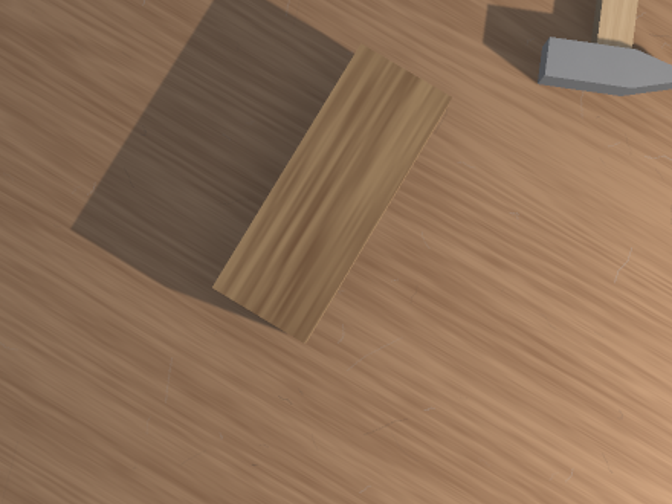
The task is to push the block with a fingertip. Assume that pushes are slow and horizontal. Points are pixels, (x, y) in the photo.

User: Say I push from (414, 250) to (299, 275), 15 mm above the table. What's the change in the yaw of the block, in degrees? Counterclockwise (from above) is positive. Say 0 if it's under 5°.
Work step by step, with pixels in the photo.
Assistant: In the photo, it goes mostly left.
The center of mass is at (333, 196).
The push's line passes below the center of mass.
Pushing left, below the center of mass, turns it clockwise.
Answer: -21
